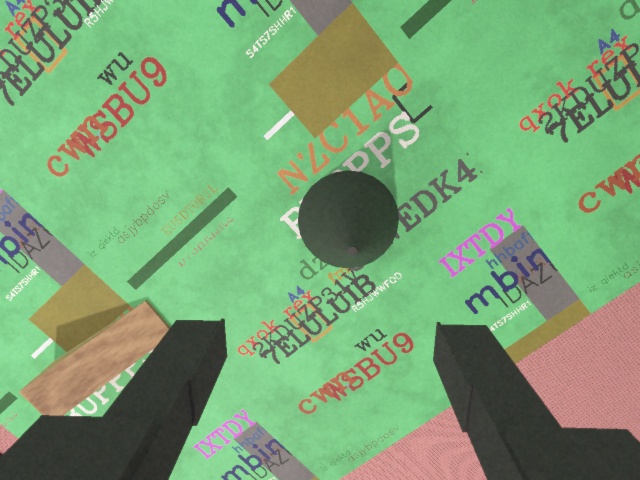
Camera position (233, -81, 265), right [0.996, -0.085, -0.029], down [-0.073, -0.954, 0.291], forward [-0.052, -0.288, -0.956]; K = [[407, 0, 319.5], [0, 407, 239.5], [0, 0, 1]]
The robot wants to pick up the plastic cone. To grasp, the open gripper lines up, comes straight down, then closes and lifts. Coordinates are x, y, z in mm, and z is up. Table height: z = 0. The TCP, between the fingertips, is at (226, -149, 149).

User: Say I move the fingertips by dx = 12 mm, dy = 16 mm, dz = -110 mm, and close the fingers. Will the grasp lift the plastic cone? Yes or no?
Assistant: No
